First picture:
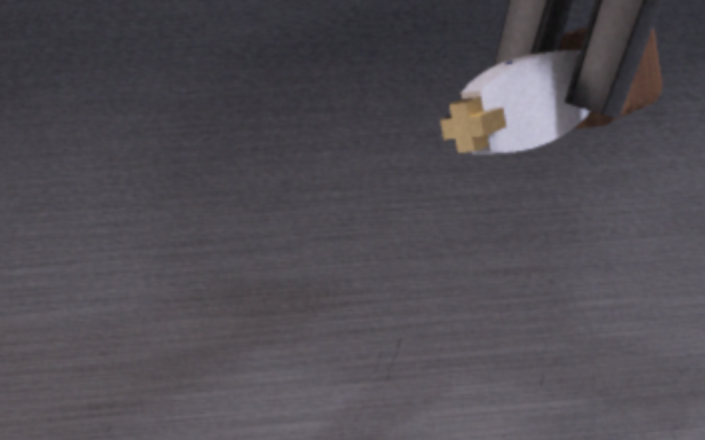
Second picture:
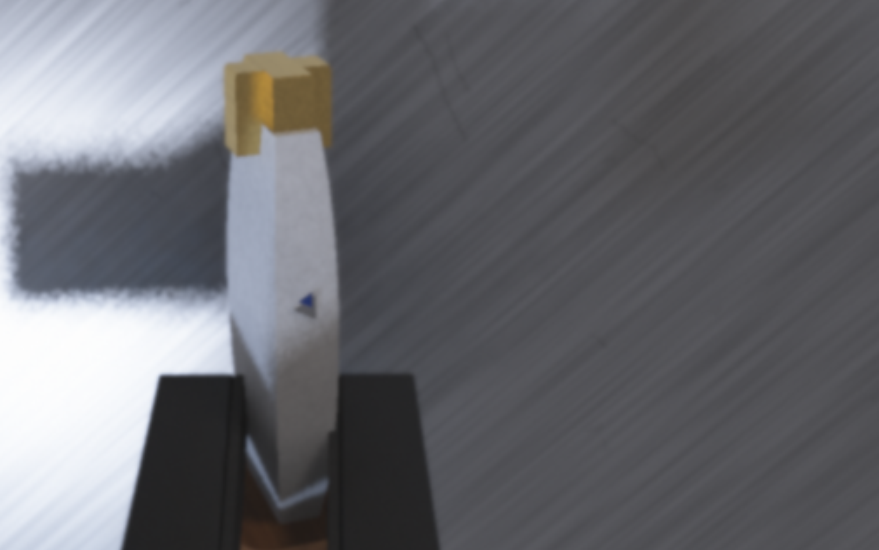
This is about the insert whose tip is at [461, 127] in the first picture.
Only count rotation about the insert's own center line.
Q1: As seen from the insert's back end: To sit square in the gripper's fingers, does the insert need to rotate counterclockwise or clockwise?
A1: Counterclockwise

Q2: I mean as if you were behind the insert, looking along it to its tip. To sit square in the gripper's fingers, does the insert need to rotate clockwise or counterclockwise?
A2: Counterclockwise

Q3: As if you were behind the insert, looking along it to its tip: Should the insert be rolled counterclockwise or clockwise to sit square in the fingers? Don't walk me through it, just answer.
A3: Counterclockwise

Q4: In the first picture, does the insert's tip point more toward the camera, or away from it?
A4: Toward

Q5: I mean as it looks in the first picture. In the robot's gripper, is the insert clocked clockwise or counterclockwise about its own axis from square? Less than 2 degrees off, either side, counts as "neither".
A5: Counterclockwise
